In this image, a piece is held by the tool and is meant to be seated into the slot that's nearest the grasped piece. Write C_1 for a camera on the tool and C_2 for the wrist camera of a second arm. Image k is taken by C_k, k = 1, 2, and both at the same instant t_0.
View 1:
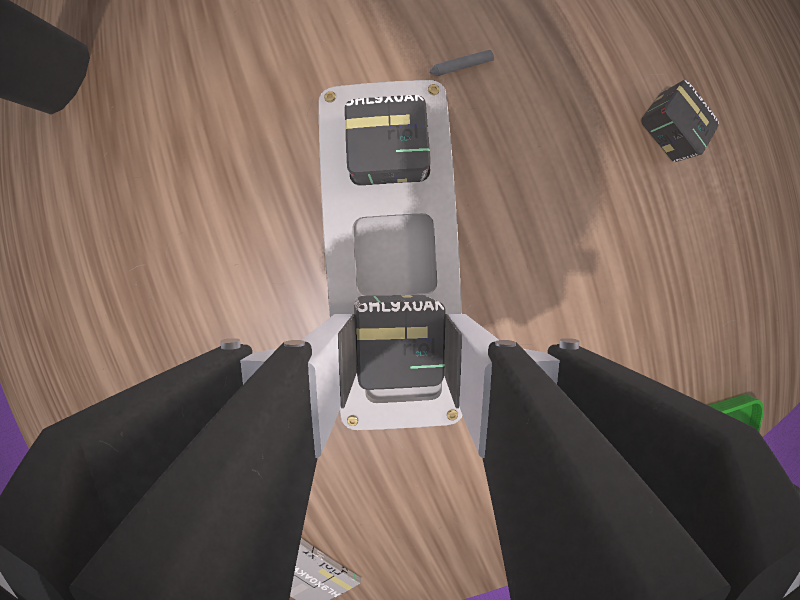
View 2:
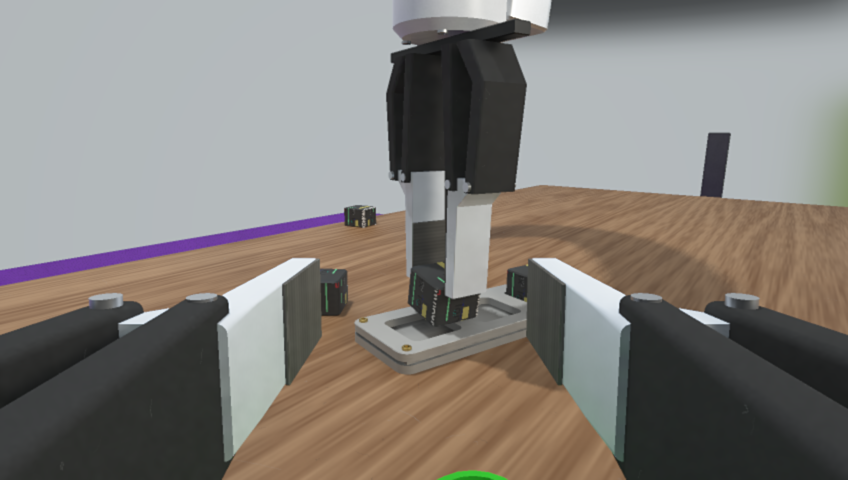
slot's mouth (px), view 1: (401, 365)
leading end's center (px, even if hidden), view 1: (392, 333)
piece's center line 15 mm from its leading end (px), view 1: (398, 341)
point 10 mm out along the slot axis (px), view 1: (402, 372)
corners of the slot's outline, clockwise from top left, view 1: (359, 329), (439, 324), (442, 399), (366, 403)
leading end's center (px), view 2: (441, 310)
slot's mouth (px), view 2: (422, 325)
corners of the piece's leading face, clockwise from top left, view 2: (407, 303), (448, 295), (477, 317), (434, 327)
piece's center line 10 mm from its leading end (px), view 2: (443, 294)
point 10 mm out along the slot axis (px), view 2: (422, 308)
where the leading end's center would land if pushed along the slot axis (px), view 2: (441, 317)
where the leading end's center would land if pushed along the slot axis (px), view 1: (392, 330)

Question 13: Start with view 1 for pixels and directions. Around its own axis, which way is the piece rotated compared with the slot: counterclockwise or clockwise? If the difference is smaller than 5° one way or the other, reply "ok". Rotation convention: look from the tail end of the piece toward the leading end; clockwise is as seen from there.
ok

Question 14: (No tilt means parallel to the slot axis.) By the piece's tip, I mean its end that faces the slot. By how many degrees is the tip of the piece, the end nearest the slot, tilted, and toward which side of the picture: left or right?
9° to the left

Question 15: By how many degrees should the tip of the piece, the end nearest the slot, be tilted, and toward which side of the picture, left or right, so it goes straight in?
9° to the right

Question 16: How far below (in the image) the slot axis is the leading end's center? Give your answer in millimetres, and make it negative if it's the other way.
-15.3

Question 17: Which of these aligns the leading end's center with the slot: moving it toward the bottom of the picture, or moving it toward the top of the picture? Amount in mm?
15.3 mm down
